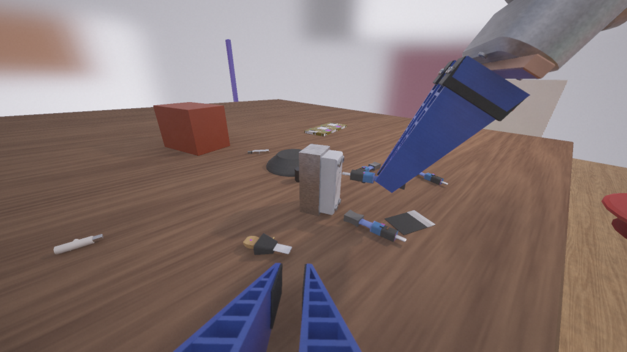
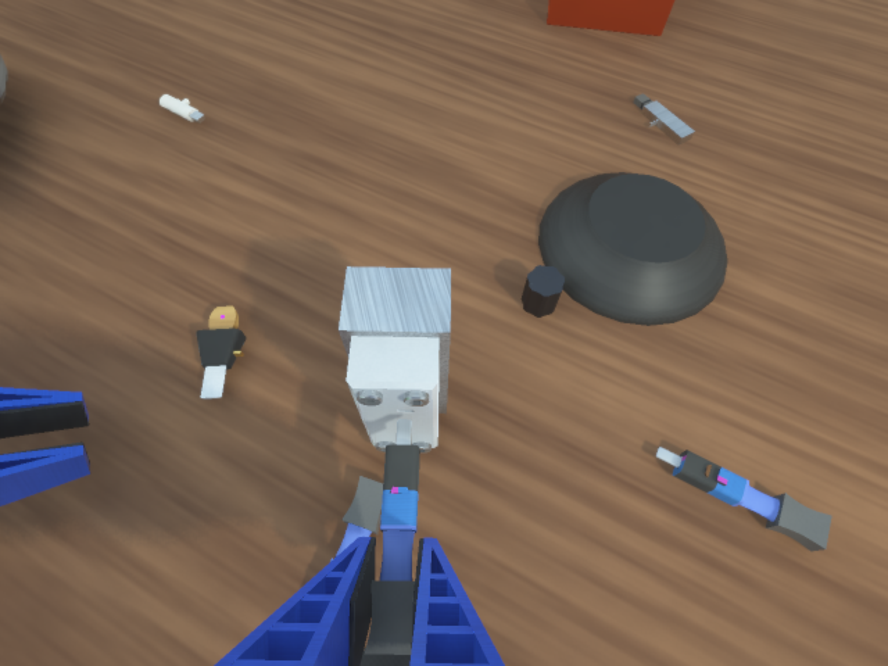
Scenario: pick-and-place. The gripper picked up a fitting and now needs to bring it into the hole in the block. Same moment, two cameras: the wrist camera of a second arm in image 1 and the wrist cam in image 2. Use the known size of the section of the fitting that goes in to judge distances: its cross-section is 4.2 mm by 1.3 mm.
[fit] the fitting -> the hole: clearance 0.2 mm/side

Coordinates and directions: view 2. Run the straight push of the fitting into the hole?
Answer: Yes. It's lined up and straight, so guide it straight in.
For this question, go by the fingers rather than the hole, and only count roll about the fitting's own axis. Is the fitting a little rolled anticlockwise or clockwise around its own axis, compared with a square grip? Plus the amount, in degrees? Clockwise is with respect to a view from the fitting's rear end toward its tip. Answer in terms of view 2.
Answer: Can't tell exactly from this view: probably between 33° clockwise and 10° anticlockwise. I'd look again from closer, or from another side.
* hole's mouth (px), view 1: [339, 172]
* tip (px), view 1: [342, 173]
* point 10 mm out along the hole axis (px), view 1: [350, 174]
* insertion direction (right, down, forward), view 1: [-0.93, -0.16, 0.32]
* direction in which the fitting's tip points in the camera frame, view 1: [-0.93, -0.16, 0.32]
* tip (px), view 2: [404, 419]
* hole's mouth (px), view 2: [405, 411]
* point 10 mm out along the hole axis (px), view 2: [403, 446]
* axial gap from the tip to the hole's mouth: 2.5 mm
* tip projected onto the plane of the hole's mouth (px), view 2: [405, 411]
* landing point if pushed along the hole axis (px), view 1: [339, 172]
